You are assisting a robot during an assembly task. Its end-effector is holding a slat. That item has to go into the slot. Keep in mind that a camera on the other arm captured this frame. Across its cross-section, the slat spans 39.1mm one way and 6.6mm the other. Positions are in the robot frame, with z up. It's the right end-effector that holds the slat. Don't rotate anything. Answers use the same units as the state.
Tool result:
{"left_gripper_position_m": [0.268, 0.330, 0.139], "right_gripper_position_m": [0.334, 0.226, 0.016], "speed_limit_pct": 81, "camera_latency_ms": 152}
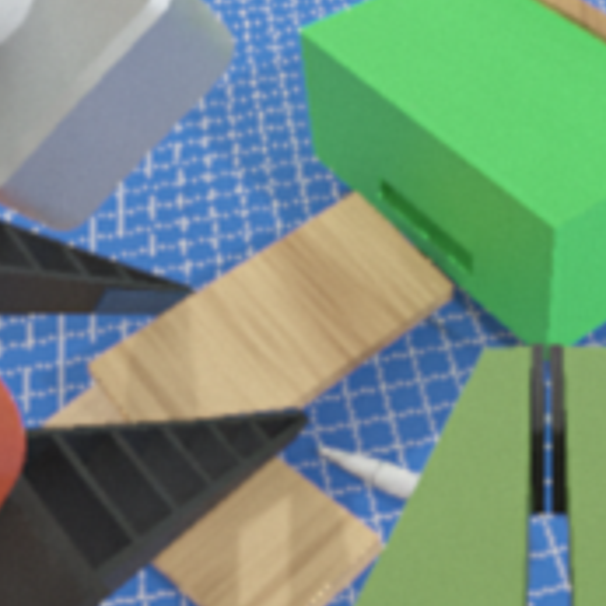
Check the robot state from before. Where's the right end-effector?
[0.334, 0.226, 0.016]
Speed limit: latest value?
81%
